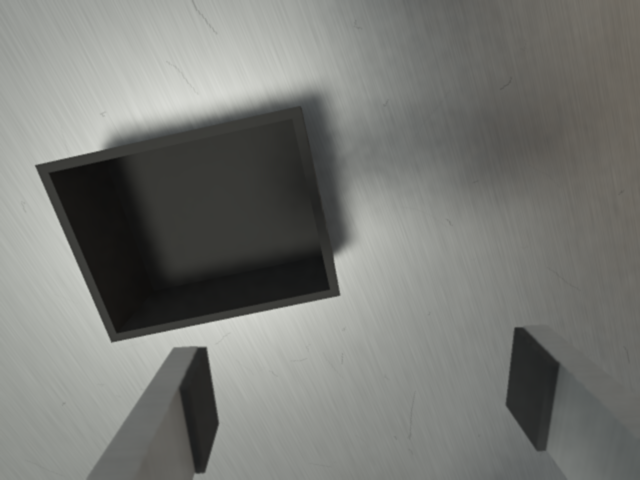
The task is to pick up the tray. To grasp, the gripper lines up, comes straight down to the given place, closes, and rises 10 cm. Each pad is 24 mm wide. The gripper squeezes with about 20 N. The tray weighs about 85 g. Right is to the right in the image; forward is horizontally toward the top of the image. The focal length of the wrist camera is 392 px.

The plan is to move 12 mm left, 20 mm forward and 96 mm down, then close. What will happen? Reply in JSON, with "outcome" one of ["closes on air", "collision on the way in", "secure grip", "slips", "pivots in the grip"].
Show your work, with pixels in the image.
Open fingertips: [230, 216] and [390, 206]
Their height above the table: 30 mm
Way in: clear.
The fingers overlap it by 20 mm from their tips.
Width at the pads: 6 mm
Once gripped, the pads press on it head-on.
Weight: about 85 g
Center of mass: [213, 217], 53 mm horizontally from the middle of where it's gripped
The pads can hold that.
Answer: {"outcome": "secure grip"}
